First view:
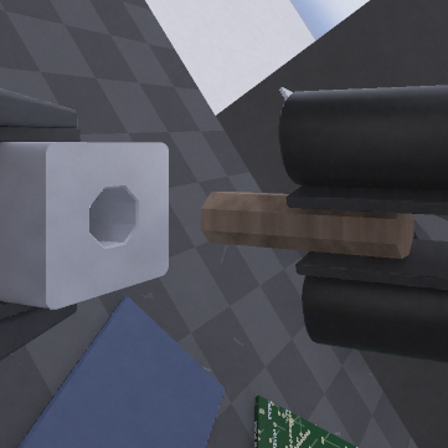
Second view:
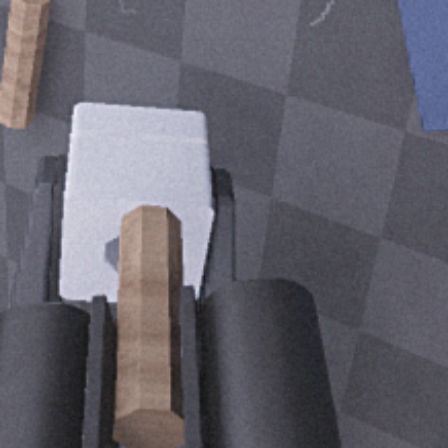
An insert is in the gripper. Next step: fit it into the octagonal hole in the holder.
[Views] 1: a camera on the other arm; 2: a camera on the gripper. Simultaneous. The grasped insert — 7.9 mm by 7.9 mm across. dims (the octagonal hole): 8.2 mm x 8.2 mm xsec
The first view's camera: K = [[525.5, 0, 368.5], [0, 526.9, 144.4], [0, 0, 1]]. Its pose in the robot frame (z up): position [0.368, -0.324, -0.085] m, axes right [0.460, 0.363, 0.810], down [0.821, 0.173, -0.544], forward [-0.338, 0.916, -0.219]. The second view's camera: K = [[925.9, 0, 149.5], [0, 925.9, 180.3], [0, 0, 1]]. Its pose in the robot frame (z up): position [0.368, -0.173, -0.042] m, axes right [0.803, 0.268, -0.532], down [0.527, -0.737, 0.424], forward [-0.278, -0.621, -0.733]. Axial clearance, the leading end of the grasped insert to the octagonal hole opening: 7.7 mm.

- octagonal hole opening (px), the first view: [115, 216]
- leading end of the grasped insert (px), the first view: [216, 216]
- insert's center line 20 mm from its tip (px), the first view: [328, 223]
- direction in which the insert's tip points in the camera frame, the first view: [-0.93, 0.00, 0.37]
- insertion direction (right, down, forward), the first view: [-0.93, 0.00, 0.37]
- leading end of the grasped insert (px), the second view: [150, 227]
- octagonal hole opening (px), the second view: [133, 254]
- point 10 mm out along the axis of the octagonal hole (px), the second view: [132, 305]
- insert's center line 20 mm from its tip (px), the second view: [150, 345]
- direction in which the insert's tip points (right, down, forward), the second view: [0.00, -0.64, 0.76]
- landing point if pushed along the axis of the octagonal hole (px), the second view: [150, 189]
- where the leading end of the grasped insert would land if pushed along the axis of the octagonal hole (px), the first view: [178, 214]
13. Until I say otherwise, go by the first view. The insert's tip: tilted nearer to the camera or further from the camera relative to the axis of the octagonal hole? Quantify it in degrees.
0.0°
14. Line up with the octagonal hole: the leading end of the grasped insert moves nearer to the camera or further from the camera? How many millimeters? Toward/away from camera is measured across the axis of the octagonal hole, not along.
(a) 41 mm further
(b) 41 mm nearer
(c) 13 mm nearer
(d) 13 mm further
c
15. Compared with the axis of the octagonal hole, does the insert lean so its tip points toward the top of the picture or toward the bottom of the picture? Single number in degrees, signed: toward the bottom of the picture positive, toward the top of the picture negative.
0.0
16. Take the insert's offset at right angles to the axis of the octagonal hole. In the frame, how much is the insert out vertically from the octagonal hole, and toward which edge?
1 mm, toward the top edge
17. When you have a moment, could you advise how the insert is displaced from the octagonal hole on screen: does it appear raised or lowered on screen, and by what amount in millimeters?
Raised, 1 mm
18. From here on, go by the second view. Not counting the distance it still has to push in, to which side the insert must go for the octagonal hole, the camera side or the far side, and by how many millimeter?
To the far side, 13 mm.
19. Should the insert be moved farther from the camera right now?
Yes
